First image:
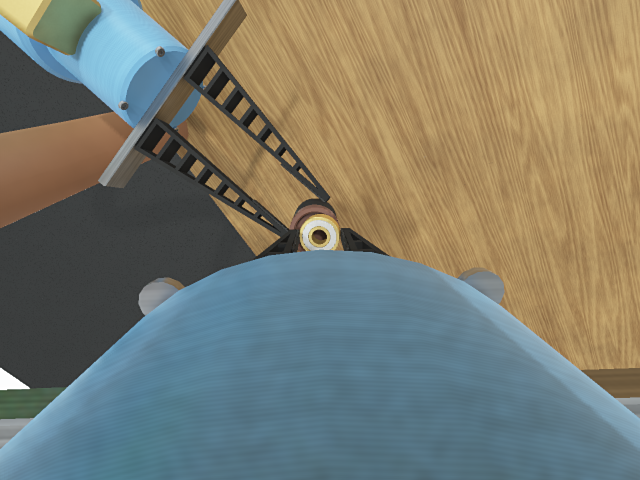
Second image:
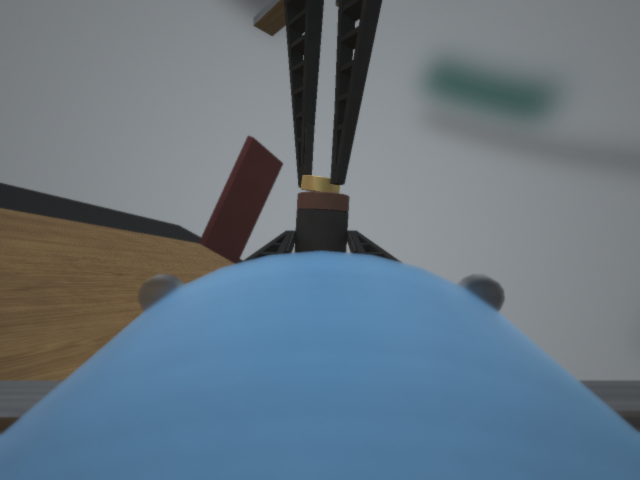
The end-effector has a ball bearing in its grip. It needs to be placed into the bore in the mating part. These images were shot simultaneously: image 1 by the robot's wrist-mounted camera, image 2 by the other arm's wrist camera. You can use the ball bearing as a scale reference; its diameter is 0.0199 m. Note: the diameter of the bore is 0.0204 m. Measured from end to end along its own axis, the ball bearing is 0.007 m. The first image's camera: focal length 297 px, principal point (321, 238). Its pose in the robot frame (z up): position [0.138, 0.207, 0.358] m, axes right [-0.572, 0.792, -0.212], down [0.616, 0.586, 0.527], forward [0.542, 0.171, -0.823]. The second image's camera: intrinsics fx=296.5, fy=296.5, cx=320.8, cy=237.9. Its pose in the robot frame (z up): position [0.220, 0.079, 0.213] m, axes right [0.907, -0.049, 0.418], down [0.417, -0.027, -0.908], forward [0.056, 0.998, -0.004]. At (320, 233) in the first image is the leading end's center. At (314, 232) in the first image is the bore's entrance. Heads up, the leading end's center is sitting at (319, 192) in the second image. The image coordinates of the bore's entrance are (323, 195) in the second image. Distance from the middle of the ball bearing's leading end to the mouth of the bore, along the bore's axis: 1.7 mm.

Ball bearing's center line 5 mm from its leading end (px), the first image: (319, 235)
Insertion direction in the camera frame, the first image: [-0.01, -0.26, 0.96]
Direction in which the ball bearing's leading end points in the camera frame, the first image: [0.12, -0.28, 0.95]
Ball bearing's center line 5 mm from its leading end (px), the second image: (321, 182)
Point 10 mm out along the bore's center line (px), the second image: (324, 175)
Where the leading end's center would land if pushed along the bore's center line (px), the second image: (319, 195)
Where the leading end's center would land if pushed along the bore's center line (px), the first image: (320, 232)
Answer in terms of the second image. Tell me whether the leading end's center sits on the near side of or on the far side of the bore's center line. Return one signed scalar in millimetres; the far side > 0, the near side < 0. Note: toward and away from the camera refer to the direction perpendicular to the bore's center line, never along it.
2
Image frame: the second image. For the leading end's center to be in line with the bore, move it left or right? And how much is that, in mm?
2 mm right
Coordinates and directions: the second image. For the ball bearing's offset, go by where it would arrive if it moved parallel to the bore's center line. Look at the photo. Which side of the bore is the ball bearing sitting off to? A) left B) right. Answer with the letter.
A
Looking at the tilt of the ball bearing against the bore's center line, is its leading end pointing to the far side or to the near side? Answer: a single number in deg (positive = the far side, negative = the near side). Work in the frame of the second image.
5
